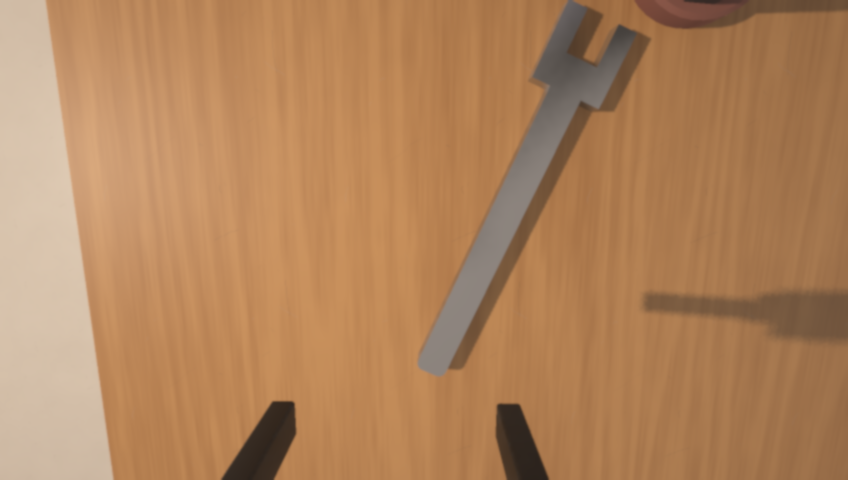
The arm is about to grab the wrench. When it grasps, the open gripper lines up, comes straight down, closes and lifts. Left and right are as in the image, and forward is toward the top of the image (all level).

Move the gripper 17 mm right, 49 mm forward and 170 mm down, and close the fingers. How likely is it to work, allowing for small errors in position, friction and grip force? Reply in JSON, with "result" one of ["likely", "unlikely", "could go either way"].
{"result": "unlikely"}
